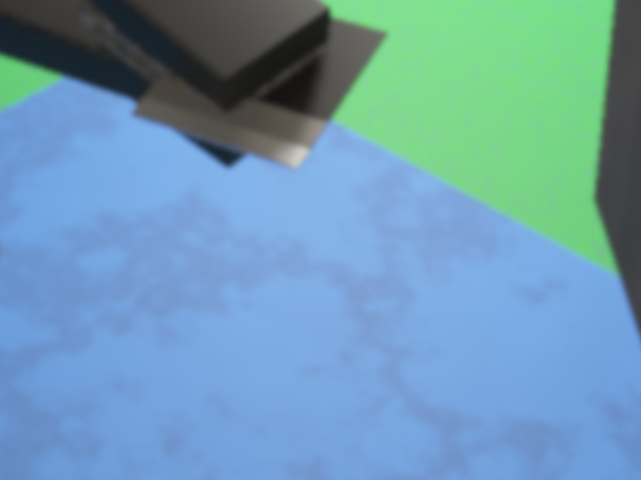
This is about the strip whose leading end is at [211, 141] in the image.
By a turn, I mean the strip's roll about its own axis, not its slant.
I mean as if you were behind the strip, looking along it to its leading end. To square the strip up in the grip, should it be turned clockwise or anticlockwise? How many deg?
5° anticlockwise

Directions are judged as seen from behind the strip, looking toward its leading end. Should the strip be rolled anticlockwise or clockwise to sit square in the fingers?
Anticlockwise

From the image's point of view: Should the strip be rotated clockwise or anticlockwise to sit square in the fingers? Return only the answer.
Clockwise
